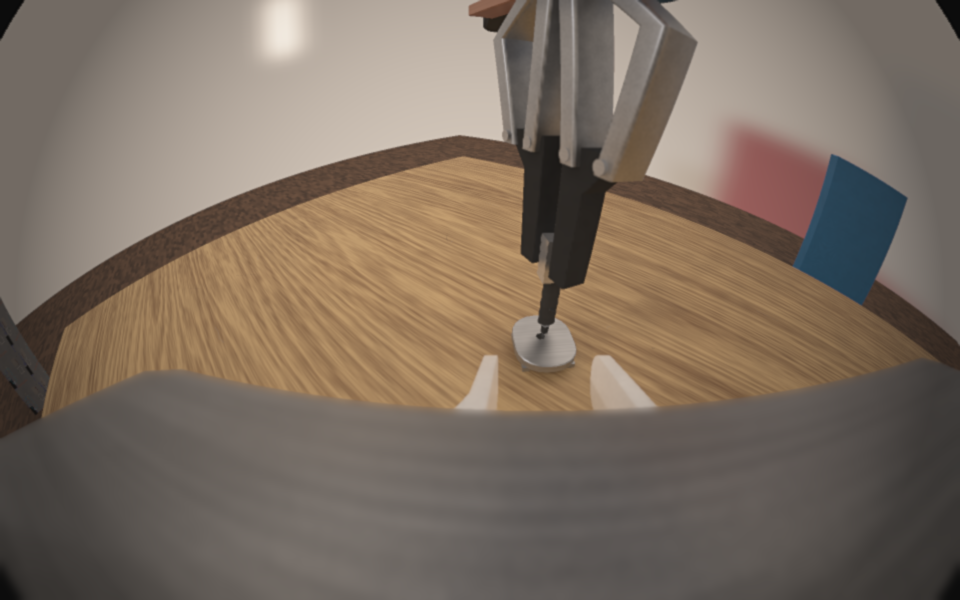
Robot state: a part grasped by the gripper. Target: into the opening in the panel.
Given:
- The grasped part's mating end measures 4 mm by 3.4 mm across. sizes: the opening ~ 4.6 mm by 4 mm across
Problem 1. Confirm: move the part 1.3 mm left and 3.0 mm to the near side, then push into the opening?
No. Roll the part 4 deg clockwise, as seen from its top. Then make that move, and guide it straight in.
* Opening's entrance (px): [540, 336]
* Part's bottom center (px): [544, 331]
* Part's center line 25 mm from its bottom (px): [552, 285]
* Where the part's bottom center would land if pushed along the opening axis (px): [544, 332]
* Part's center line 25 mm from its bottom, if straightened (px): [552, 285]
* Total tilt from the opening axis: 0 deg
